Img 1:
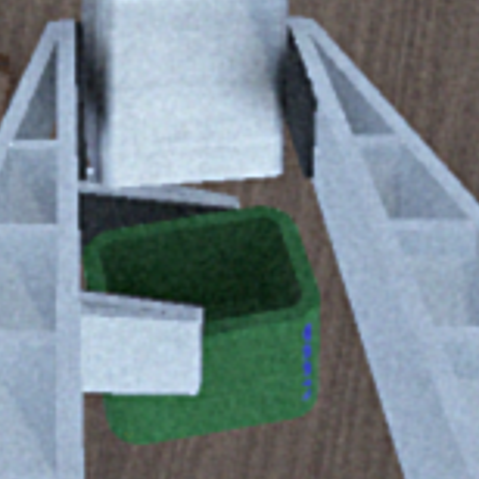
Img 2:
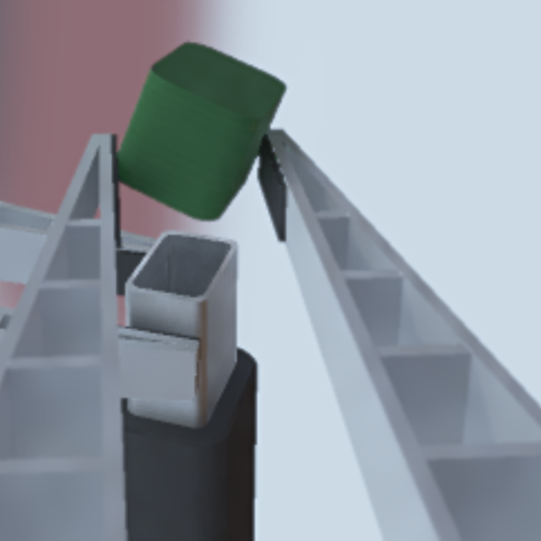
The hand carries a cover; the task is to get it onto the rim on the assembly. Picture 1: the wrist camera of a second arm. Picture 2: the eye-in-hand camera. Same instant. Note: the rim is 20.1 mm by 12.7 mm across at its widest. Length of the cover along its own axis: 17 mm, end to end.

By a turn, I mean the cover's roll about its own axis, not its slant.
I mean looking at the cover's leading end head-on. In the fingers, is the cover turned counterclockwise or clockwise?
counterclockwise
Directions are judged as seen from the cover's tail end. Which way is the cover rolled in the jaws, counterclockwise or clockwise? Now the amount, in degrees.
22° clockwise
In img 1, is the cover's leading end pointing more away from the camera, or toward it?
toward
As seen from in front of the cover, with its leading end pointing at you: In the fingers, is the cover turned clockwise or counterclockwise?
counterclockwise
